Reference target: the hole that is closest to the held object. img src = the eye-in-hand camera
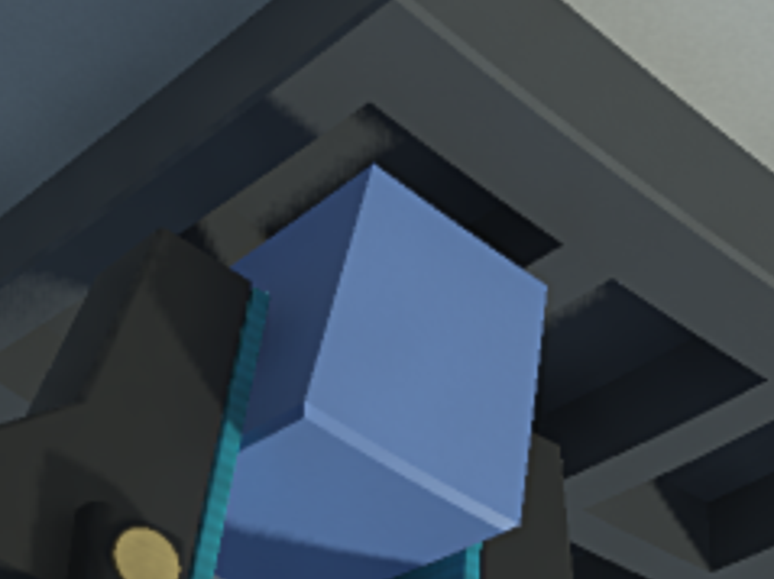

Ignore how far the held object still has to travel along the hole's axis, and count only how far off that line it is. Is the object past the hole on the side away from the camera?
No
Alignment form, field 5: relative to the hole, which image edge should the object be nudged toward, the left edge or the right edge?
Left edge
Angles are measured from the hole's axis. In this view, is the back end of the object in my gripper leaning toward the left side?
Yes
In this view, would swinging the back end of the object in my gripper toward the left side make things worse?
Yes
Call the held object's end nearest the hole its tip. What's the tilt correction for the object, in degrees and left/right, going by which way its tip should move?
2.7° left
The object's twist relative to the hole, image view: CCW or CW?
CCW
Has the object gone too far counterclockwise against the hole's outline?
Yes
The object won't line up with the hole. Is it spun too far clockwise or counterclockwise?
It's spun 2.3° too far counterclockwise.
